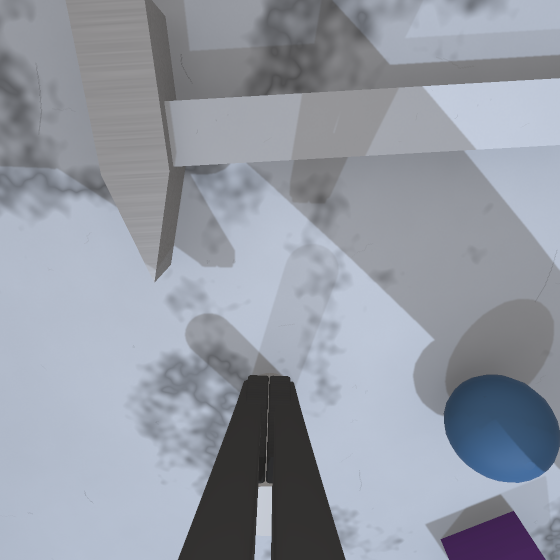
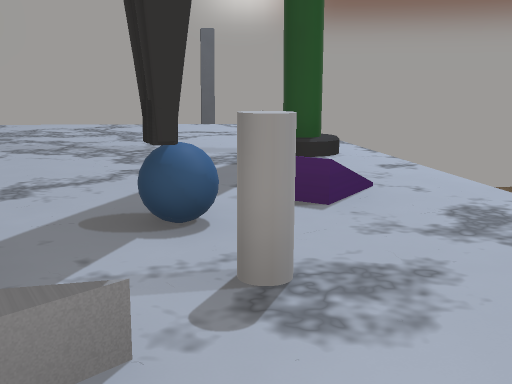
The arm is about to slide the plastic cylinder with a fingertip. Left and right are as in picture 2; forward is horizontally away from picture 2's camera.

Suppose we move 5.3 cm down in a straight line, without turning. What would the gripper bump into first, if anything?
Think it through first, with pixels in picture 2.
Path of the gripper's tip: (160, 143) to (163, 280)
Height above the table: 5.8 cm to 0.5 cm
Nothing is in the way.
Answer: Nothing
